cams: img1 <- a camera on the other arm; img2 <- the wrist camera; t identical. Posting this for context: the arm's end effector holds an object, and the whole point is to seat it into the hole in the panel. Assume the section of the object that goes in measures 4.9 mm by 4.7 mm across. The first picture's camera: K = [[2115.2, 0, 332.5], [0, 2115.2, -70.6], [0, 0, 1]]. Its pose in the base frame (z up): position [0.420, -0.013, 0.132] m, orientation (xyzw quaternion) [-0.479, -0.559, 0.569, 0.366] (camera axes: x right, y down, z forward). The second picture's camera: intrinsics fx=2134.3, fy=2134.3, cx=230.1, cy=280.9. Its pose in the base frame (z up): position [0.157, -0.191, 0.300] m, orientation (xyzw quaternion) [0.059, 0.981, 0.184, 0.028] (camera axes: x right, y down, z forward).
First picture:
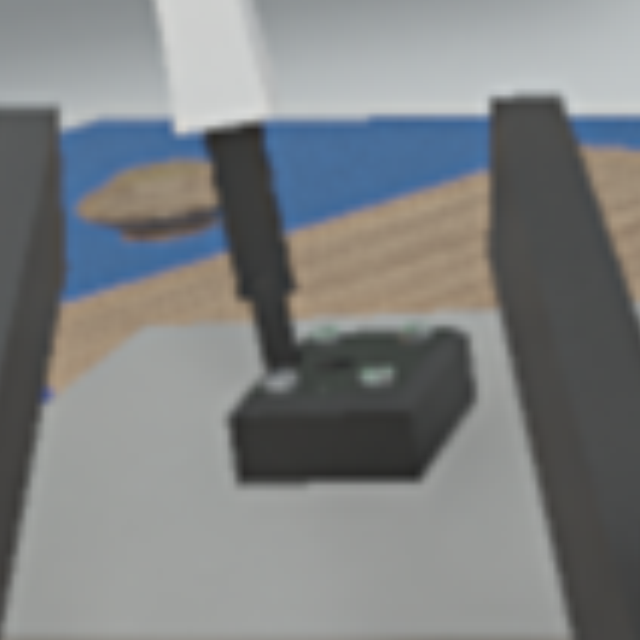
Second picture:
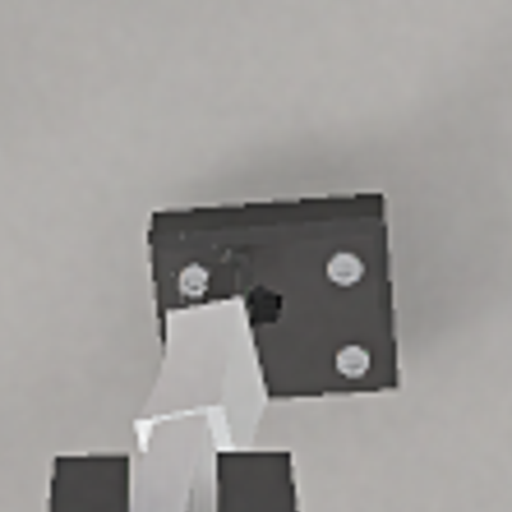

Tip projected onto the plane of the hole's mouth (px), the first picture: (284,373)
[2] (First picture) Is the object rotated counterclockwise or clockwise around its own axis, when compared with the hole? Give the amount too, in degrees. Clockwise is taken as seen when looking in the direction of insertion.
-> Hard to tell from this view: probably between 4° clockwise and 26° counterclockwise. I'd look again from closer, or from another side.
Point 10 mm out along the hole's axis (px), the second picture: (259,337)
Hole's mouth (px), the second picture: (261,306)
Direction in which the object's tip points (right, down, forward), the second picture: [0.06, -0.30, 0.95]
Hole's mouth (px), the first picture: (333,364)
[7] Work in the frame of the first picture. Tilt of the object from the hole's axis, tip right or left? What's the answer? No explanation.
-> Right
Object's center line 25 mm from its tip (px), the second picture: (221,335)
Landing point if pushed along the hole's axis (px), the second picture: (235,265)
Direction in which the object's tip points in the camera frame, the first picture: [0.20, 0.98, 0.08]
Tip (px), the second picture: (235,268)
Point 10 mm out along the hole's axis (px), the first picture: (322,287)
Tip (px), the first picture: (283,366)
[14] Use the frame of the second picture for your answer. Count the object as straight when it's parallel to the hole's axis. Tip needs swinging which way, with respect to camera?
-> Toward the camera.
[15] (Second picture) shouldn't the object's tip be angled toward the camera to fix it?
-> yes
